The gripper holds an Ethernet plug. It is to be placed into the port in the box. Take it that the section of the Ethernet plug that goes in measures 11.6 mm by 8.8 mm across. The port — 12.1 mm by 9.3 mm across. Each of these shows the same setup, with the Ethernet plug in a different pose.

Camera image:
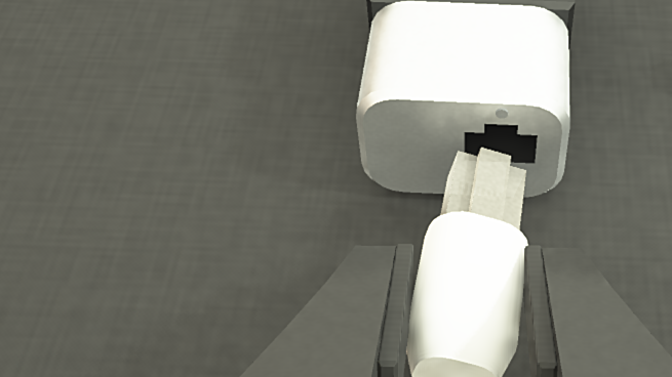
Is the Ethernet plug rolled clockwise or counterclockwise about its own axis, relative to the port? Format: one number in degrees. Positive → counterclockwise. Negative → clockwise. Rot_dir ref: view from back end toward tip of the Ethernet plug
-15

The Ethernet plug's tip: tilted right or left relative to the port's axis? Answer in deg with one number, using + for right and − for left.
4

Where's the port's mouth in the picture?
[500, 148]

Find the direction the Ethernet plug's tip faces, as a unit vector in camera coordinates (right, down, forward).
[0.12, -0.74, 0.66]

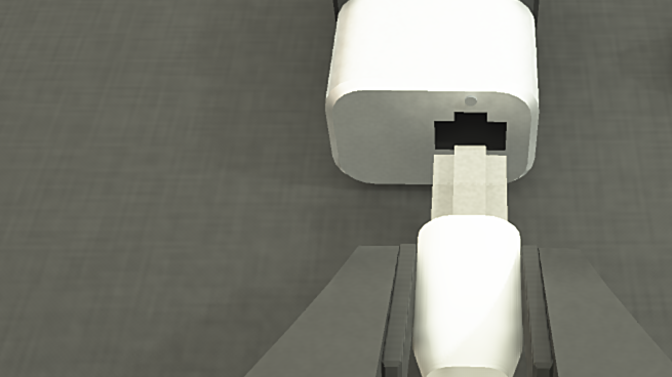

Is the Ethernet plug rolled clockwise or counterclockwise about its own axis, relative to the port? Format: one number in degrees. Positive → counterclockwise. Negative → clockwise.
0

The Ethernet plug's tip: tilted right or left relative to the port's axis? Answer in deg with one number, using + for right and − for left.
0

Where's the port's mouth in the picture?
[470, 135]

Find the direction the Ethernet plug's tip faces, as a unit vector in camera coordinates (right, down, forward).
[0.00, -0.78, 0.63]

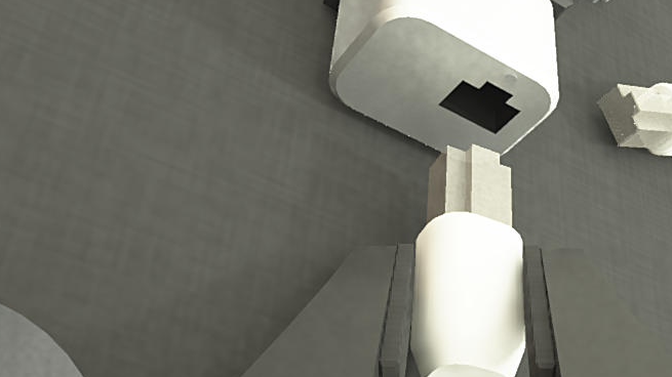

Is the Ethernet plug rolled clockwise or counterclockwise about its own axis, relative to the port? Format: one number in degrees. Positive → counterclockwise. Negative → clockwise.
8

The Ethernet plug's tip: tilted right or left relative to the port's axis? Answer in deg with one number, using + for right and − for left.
0

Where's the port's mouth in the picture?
[479, 107]

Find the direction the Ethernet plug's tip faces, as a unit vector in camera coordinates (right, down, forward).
[0.00, -0.78, 0.63]

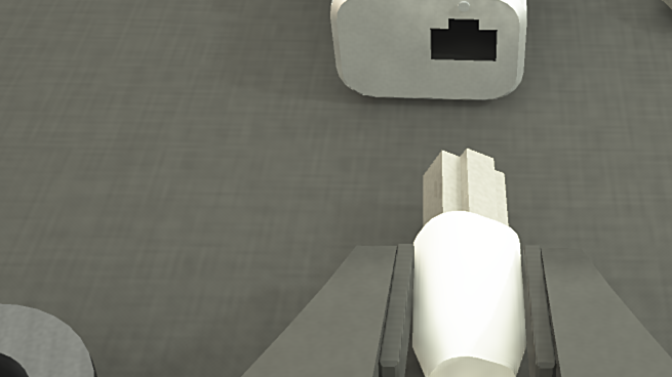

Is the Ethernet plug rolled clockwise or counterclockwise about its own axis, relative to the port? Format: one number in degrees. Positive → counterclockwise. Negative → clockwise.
-29

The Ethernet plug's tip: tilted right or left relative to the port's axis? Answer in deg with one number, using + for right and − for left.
-3

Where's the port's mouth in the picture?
[463, 44]

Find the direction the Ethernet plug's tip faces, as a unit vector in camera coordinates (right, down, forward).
[-0.04, -0.73, 0.68]

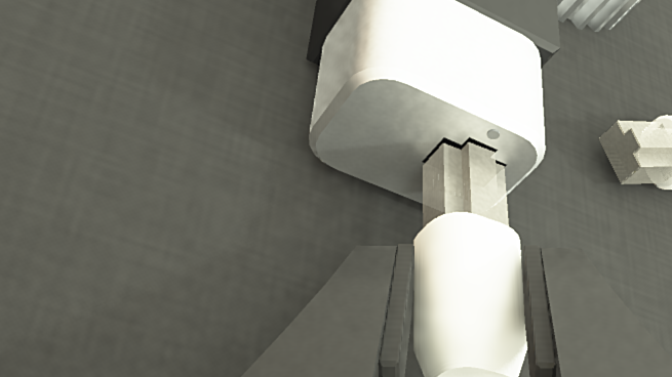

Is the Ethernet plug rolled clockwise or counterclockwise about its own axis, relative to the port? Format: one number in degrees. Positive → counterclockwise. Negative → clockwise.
0

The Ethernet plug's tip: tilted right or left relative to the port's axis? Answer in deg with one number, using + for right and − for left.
-3

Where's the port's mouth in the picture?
[464, 163]

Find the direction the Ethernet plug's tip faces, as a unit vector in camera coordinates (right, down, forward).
[-0.04, -0.80, 0.60]

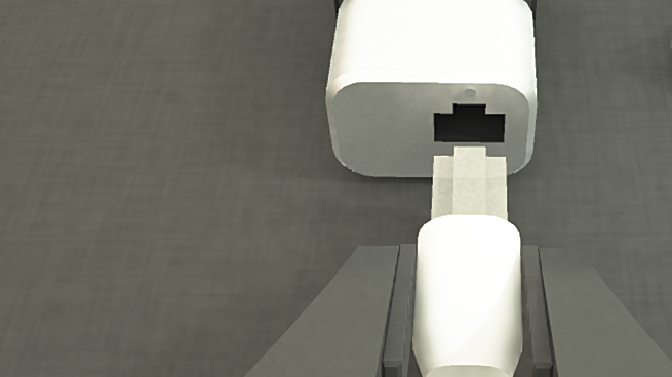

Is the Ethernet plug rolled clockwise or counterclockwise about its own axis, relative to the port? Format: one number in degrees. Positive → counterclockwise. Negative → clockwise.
0

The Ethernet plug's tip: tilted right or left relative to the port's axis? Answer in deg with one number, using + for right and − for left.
0

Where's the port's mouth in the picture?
[469, 128]

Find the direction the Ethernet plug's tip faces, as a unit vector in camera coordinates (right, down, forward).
[0.00, -0.77, 0.64]

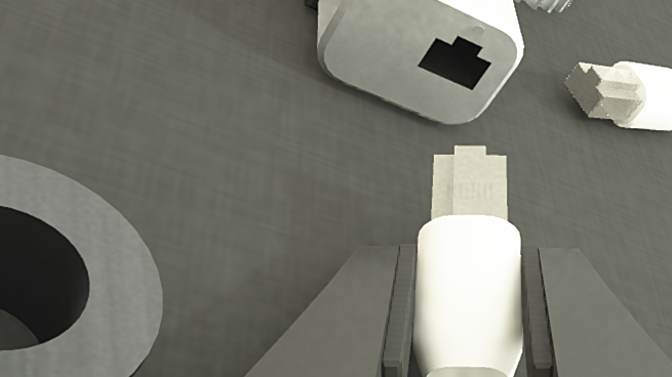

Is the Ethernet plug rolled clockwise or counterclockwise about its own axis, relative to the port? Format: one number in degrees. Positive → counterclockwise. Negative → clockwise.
31

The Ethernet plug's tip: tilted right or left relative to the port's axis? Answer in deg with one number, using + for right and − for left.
7

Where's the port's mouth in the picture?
[454, 64]

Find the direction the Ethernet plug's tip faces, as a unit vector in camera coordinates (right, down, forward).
[0.00, -0.78, 0.63]

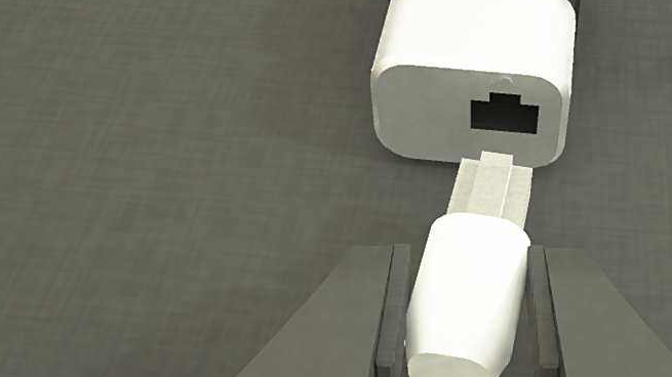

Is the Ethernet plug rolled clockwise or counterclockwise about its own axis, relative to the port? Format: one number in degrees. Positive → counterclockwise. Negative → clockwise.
0

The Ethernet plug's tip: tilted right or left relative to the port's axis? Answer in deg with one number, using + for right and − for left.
4

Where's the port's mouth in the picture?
[504, 117]

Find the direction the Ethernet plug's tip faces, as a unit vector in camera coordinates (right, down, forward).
[0.18, -0.71, 0.68]
